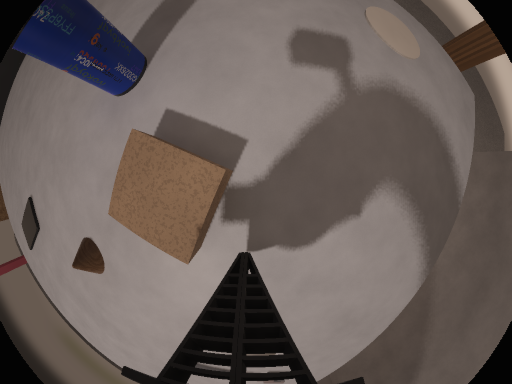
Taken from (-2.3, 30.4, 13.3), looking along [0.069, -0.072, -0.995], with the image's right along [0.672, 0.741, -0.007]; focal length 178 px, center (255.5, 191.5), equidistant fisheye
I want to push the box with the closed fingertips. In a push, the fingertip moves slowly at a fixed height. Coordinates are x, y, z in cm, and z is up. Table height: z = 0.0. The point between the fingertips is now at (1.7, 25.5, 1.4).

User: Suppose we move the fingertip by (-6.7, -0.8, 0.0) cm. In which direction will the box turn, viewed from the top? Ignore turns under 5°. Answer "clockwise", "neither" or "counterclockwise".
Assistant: neither
